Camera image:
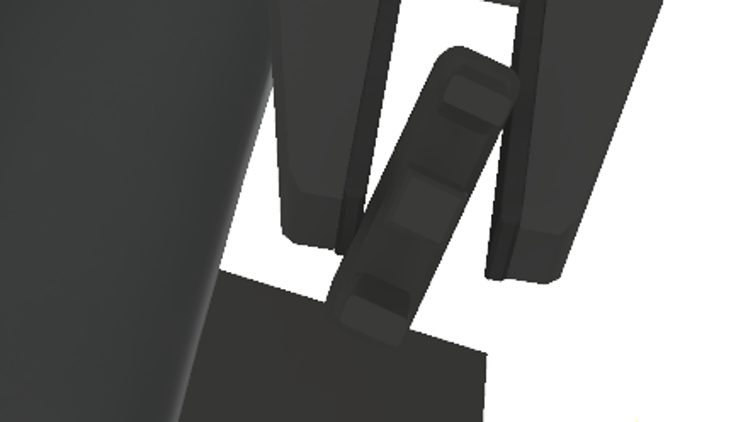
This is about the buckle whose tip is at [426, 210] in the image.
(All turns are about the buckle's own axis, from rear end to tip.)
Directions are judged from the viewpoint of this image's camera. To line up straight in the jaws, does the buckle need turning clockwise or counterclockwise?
Counterclockwise
